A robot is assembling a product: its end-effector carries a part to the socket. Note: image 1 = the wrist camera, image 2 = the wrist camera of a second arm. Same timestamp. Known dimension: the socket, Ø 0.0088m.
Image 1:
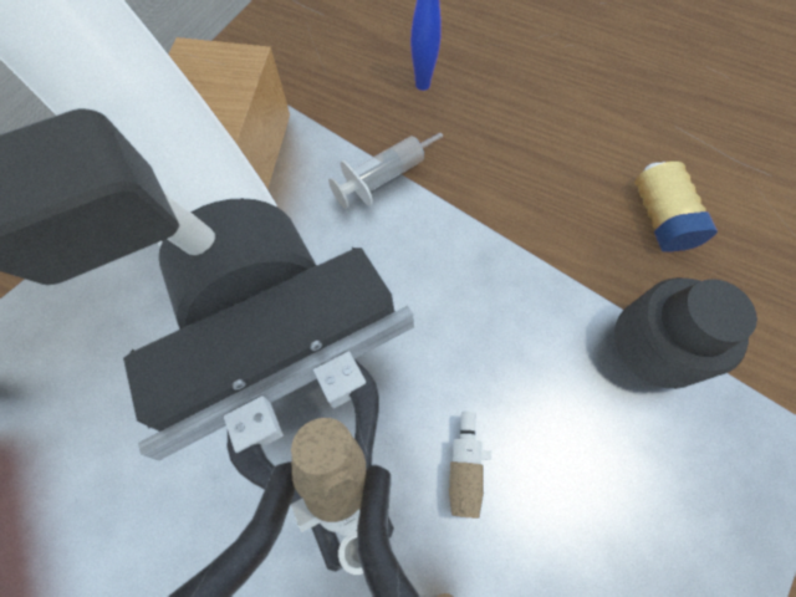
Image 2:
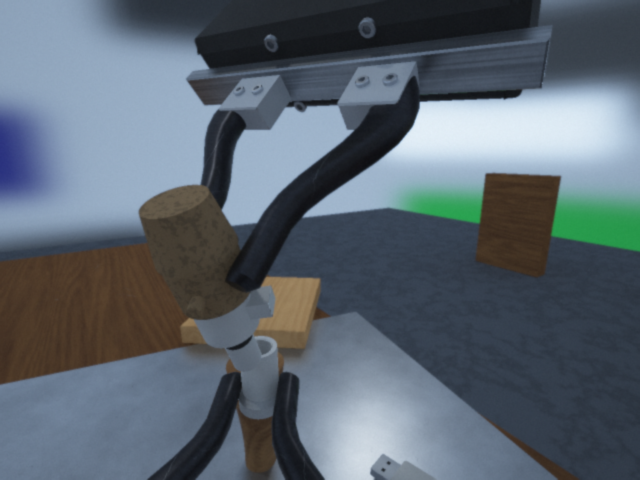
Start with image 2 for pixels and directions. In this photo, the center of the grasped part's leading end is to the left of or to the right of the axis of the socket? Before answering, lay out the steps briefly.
Tip at (248, 359), socket at (258, 346)
Gap along the axis ≈ 2.2 mm
Pushed straight in, it lands at (248, 366)
Its miss has a component of 11.0 px to the left
Scale that way ≈ 3.32 px/mm
Offset = 11.0 / 3.32 = 3.3 mm
So: Left
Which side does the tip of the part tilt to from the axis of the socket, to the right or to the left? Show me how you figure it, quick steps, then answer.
Tip at (248, 359)
50 mm back along its center line: (181, 214)
If it were straight, that would be at (233, 190)
The difference has a component of 50.0 px to the left
At about 4.54 px/mm, that's 50.0 / 4.54 = 11.0 mm
Its rear end leans asin(11.0 / 50) = 13° that way, so its tip points to the right
So: Right
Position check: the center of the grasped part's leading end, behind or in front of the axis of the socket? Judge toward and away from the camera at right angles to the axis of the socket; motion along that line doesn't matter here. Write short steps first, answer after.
Tip at (248, 359), socket at (258, 346)
Gap along the axis ≈ 2.2 mm
Pushed straight in, it lands at (248, 366)
Its miss has a component of 17.6 px toward the viewer
Scale that way ≈ 1.95 px/mm
Offset = 17.6 / 1.95 = 9.0 mm
So: In front
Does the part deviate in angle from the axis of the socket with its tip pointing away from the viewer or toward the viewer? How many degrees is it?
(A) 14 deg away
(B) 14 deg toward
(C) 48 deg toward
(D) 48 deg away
A
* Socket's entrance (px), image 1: (357, 552)
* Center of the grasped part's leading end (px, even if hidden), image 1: (346, 521)
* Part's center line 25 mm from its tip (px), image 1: (336, 491)
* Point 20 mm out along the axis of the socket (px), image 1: (349, 558)
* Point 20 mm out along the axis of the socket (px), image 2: (254, 290)
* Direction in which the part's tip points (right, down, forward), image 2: [0.16, 0.81, 0.57]
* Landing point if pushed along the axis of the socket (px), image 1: (347, 521)
